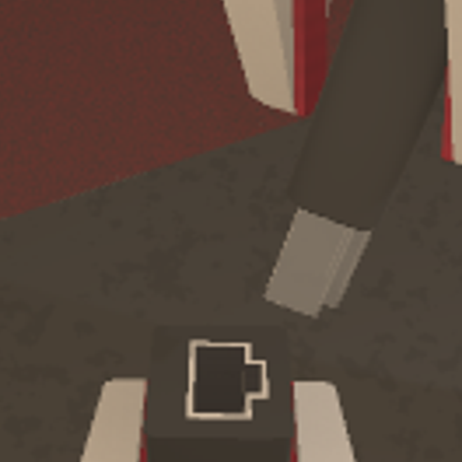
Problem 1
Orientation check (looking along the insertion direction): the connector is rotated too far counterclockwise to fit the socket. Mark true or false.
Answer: False
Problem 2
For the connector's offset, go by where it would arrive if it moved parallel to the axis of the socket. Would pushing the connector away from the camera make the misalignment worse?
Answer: Yes
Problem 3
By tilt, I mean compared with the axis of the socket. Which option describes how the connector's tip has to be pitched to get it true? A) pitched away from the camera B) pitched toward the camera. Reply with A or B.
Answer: A
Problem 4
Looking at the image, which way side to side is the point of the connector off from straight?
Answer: Left
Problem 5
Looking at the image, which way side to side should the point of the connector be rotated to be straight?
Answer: Right
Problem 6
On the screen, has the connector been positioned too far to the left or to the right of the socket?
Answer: It has been positioned too far to the right.
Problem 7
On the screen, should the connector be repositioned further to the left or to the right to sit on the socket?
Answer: It should be repositioned further to the left.
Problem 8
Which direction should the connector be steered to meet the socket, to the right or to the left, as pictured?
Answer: It should be steered to the left.
